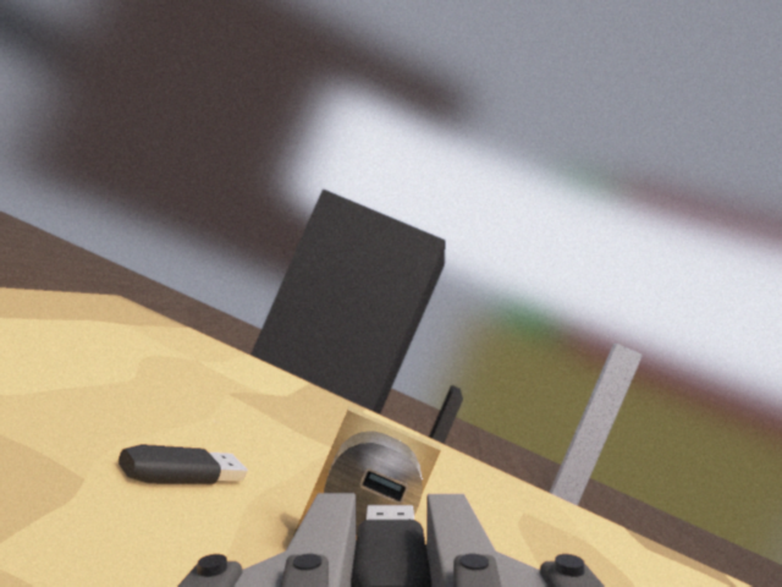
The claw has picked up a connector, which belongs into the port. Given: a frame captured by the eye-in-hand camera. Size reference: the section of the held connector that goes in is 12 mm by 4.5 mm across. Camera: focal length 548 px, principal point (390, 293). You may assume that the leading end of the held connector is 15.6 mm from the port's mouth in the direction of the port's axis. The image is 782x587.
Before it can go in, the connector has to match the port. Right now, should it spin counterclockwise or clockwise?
clockwise

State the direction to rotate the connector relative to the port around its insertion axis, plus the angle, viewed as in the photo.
clockwise, 23°

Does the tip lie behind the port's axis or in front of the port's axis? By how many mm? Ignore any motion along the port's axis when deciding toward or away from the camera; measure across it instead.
1.8 mm behind

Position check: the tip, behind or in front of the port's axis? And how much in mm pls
1.8 mm behind

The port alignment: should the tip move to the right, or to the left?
left

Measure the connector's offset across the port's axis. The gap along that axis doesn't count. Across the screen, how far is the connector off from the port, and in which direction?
1.8 mm to the right

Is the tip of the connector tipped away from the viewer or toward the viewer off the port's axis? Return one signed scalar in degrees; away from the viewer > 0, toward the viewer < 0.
0

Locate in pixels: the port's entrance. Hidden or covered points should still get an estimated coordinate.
(384, 486)

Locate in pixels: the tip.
(390, 513)

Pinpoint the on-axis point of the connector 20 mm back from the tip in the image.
(390, 548)

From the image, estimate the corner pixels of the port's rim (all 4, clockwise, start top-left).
(368, 469), (407, 486), (400, 502), (361, 485)

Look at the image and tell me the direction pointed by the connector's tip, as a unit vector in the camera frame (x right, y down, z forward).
[-0.01, 0.01, 1.00]

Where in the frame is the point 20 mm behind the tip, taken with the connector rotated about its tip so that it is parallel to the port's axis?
(390, 548)

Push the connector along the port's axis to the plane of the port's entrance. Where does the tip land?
(390, 492)
